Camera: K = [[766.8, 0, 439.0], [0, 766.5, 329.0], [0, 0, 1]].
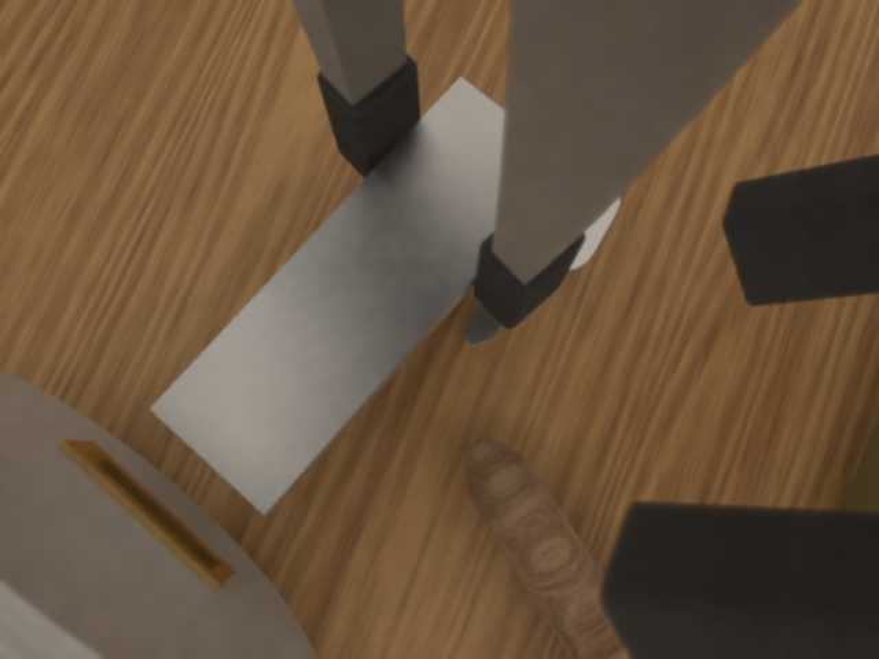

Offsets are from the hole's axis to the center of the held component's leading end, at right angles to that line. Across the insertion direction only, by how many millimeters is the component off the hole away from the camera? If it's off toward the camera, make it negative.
+5 mm

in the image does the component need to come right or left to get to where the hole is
left

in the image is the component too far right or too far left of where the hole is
too far right

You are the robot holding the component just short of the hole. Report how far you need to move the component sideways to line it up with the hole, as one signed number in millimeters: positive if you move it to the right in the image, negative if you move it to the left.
-2 mm
